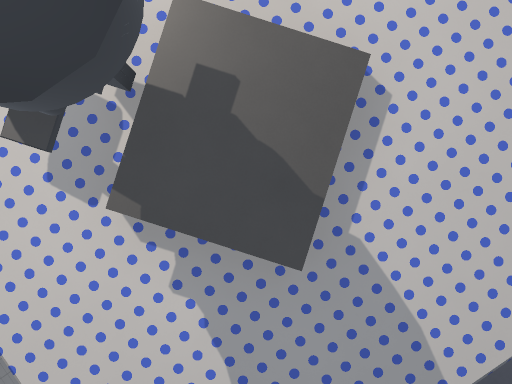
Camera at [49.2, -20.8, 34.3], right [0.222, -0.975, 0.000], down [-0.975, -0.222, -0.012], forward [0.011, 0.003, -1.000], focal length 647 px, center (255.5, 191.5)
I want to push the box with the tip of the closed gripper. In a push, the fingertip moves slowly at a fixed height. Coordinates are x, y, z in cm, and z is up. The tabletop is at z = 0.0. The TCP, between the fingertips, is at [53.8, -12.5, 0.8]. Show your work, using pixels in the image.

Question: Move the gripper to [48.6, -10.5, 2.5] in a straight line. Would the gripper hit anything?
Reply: Path of the gripper's tip: [120, 78] to [50, 165]
Height above the table: 0.8 cm to 2.5 cm
Nothing is in the way.
Answer: No.
